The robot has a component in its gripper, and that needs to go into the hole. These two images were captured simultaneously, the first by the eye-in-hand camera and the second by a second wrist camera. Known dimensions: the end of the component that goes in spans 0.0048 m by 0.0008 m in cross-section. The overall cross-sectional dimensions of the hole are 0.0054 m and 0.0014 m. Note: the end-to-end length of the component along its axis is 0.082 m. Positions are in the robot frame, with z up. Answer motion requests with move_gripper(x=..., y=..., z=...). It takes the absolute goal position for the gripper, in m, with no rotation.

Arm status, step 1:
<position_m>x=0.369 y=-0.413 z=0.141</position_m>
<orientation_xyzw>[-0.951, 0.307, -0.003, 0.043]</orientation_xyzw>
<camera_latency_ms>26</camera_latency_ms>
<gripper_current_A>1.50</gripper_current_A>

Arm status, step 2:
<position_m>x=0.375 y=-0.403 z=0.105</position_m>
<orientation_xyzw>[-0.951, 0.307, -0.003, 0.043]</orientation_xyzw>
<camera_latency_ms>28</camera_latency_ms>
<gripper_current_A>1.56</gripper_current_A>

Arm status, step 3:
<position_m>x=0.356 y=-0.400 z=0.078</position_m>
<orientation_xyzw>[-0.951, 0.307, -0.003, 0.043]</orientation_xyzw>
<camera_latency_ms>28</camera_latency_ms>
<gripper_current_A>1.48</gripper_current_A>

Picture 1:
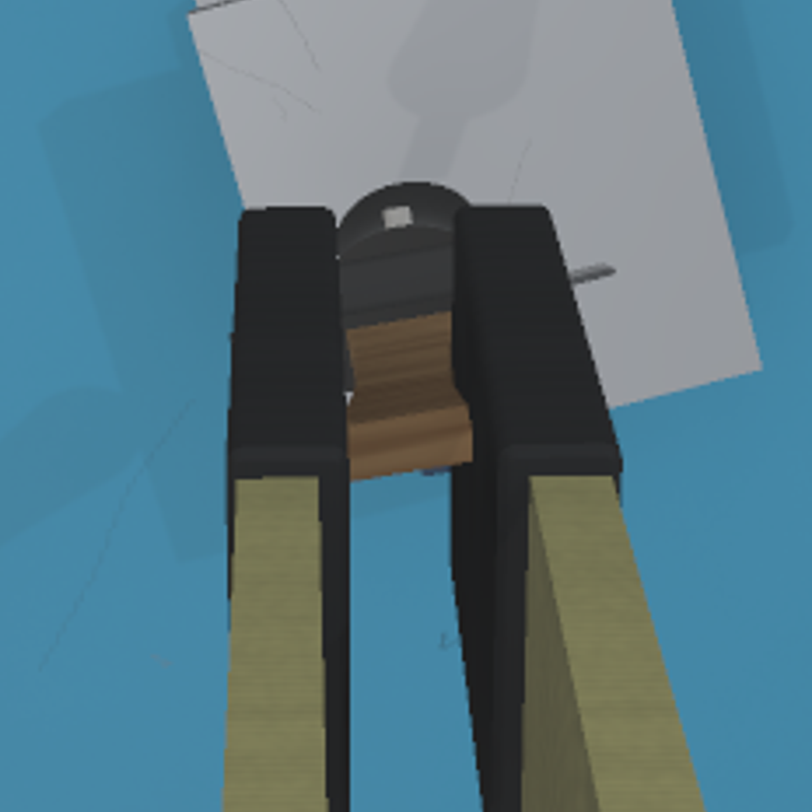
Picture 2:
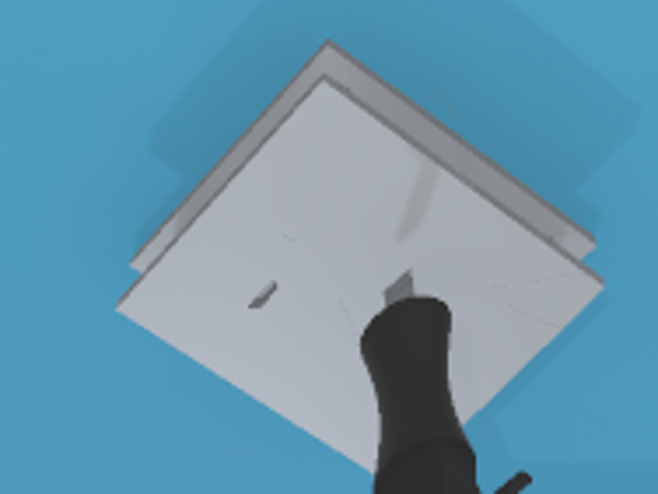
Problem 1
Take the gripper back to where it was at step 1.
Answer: move_gripper(x=0.369, y=-0.413, z=0.141)

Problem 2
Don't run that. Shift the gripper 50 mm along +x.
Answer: move_gripper(x=0.406, y=-0.400, z=0.078)
